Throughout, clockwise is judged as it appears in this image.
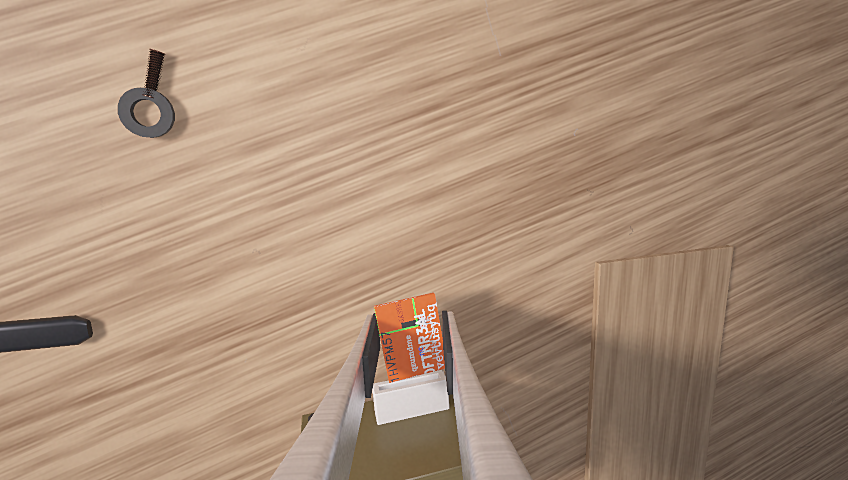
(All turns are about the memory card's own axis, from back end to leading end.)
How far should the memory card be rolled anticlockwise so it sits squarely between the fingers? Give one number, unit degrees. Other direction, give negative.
-11
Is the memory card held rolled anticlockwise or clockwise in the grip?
anticlockwise
